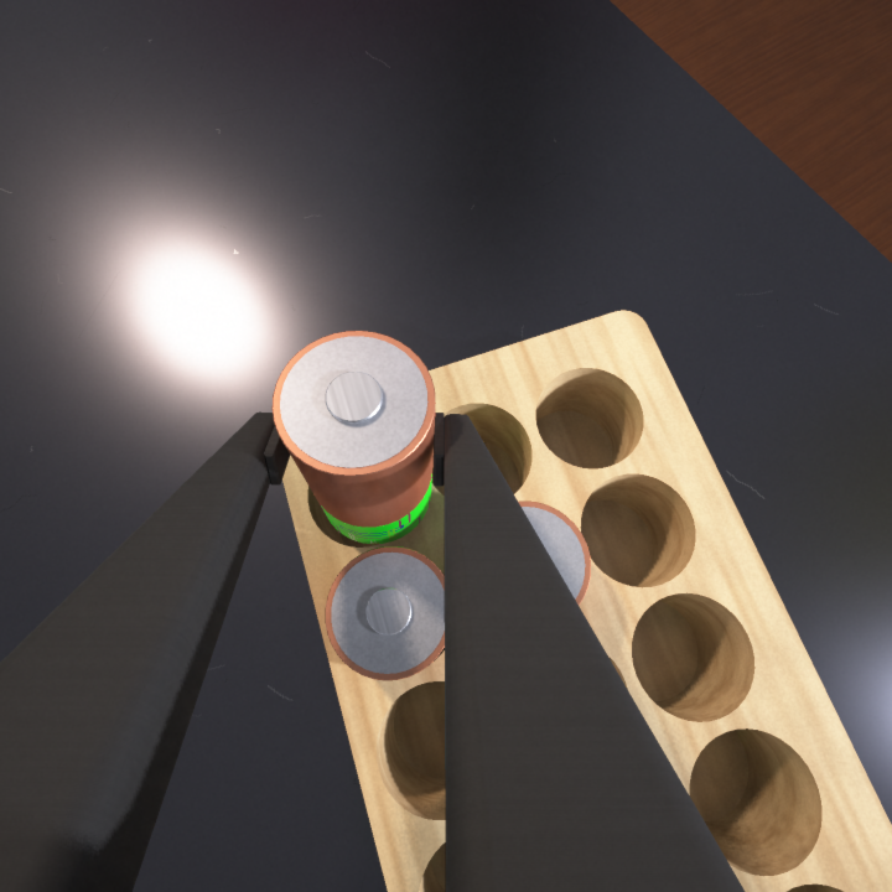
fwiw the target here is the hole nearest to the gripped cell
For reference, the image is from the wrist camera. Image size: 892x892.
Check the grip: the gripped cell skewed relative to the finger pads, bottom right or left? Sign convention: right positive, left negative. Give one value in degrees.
-1

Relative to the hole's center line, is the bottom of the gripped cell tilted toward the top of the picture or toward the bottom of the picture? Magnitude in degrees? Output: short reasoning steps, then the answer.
Bottom at (376, 490)
50 mm back along its center line: (359, 421)
If it were straight, that would be at (343, 441)
The difference has a component of 20.0 px toward the top of the picture
At about 4.34 px/mm, that's 20.0 / 4.34 = 4.6 mm
Its rear end leans asin(4.6 / 50) = 5° that way, so its bottom points toward the bottom of the picture
Final answer: 5° down

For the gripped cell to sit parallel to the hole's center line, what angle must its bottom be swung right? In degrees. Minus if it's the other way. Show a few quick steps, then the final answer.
Bottom at (376, 490)
50 mm back along its center line: (359, 421)
If it were straight, that would be at (343, 441)
The difference has a component of 15.6 px right
At about 4.55 px/mm, that's 15.6 / 4.55 = 3.4 mm
Its rear end leans asin(3.4 / 50) = 4° that way, so its bottom points left
Final answer: 4
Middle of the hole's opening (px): (362, 491)
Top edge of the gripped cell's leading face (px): (379, 439)
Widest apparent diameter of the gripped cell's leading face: 110 px
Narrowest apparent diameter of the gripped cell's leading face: 103 px
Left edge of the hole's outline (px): (307, 492)
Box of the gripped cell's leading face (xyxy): [321, 440, 431, 544]
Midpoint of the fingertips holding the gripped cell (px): (363, 426)
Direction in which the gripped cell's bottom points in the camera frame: [-0.04, 0.37, 0.93]
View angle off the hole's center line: 16°
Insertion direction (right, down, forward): [0.02, 0.29, 0.96]
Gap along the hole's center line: 3.3 mm
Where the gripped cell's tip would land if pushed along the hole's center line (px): (378, 492)
